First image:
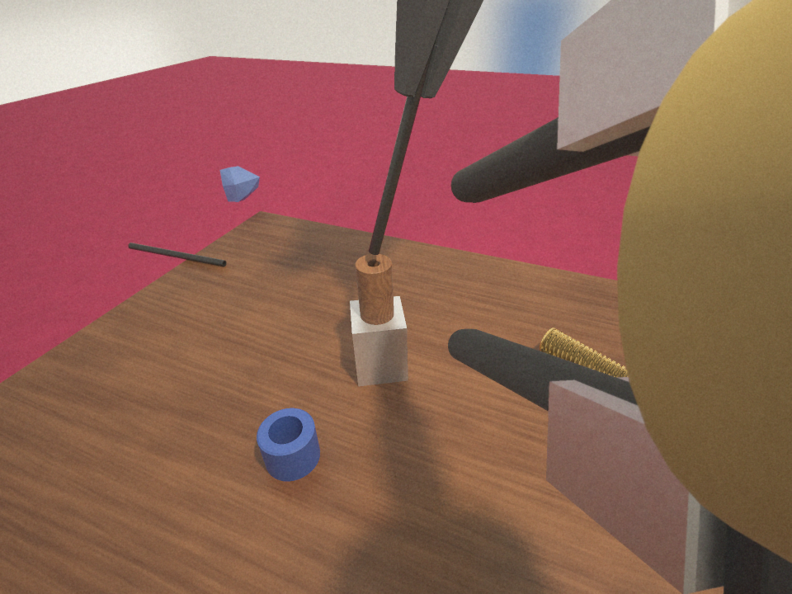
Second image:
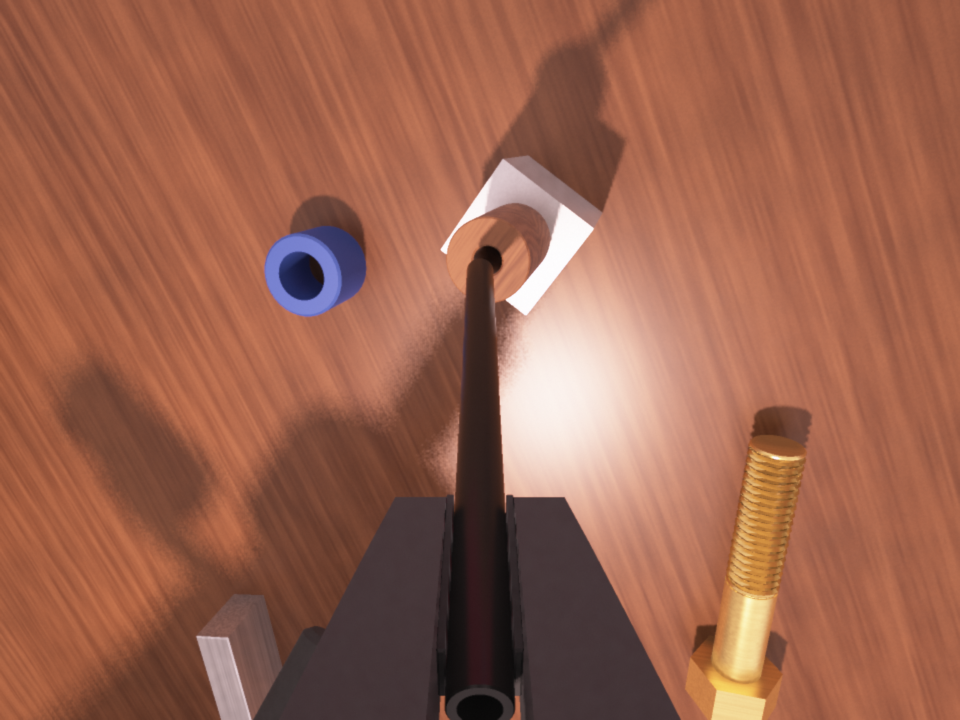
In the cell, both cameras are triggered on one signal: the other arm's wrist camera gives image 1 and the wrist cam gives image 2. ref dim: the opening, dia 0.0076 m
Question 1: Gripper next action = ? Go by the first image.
Swing the held tube's tail end 16 degrees left, pivoting on its tip. Shift the held tube 0.7 mm left and 1.0 mm to the far side. Then slide it straight in.
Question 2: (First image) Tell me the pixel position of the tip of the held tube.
(373, 252)
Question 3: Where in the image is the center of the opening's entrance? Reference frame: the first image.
(373, 262)
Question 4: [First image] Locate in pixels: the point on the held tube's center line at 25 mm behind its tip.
(383, 214)
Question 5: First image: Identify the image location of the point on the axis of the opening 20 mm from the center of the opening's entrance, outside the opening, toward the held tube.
(371, 233)
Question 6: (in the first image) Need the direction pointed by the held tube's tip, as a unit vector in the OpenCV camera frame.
[-0.25, 0.80, 0.55]
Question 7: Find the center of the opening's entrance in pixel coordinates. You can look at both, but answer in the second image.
(487, 260)
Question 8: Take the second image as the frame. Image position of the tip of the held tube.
(479, 271)
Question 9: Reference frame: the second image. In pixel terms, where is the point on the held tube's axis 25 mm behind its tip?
(479, 311)
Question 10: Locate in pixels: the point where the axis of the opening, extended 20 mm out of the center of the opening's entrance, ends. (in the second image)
(468, 275)
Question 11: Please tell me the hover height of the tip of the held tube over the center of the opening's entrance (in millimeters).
8.2 mm
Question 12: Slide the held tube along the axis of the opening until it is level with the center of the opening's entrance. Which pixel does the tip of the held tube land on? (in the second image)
(487, 265)
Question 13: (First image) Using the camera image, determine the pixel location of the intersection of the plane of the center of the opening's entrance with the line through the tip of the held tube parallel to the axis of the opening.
(374, 263)
